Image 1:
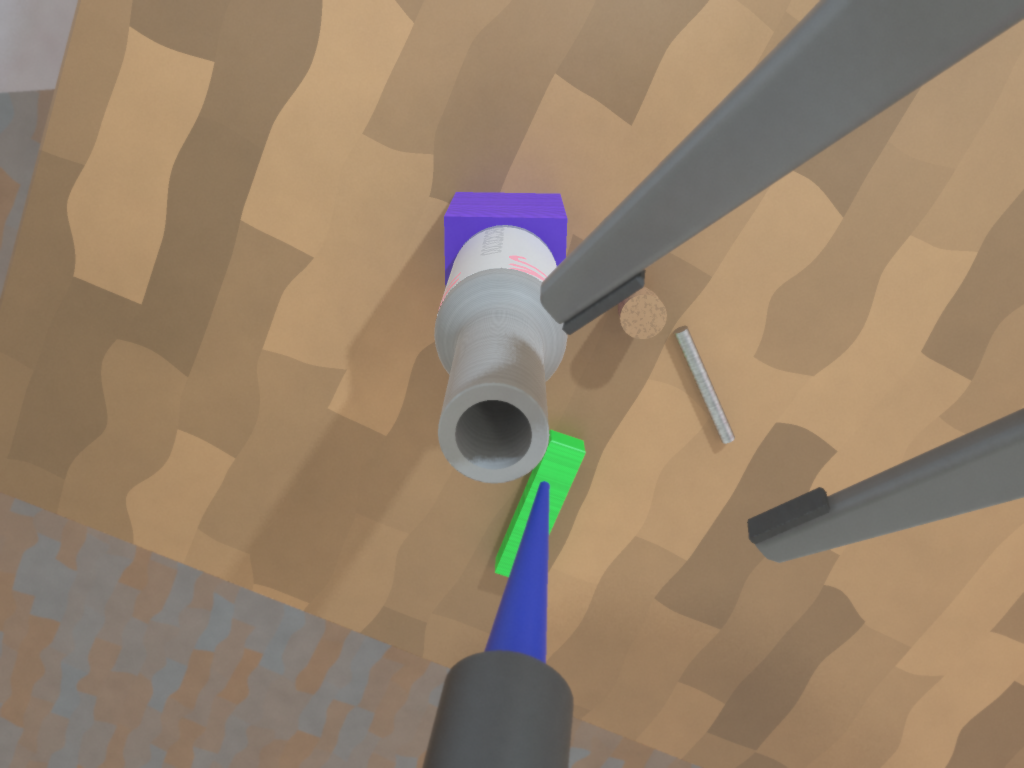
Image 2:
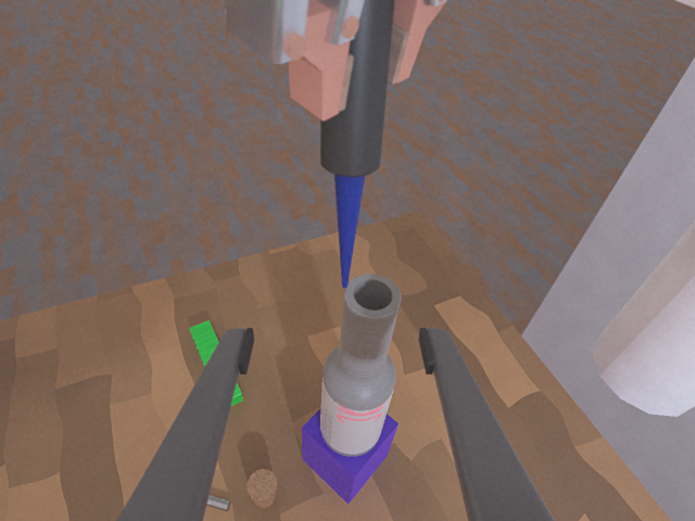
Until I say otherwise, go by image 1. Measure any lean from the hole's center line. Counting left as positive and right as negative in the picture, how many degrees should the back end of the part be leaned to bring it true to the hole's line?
-7°

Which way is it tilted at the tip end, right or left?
right

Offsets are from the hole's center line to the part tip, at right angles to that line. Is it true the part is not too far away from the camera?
No

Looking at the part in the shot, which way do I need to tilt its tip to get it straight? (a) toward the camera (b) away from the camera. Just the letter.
b

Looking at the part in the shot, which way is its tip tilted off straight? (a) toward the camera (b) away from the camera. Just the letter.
a

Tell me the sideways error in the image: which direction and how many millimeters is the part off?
Right, 9.9 mm

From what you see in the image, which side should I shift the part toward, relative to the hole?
The left

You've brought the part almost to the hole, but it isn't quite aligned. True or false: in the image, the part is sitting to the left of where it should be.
False
